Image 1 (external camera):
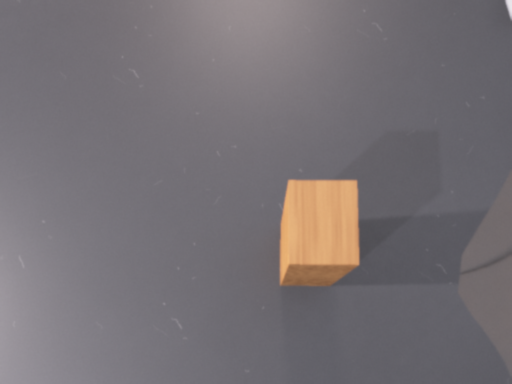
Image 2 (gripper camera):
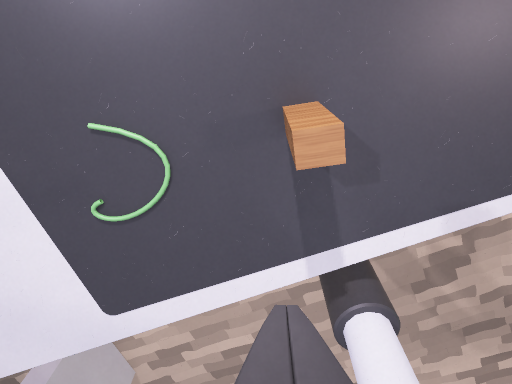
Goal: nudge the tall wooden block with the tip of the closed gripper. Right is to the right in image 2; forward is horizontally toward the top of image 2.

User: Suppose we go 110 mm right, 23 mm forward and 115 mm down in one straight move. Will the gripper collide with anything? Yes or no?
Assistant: No
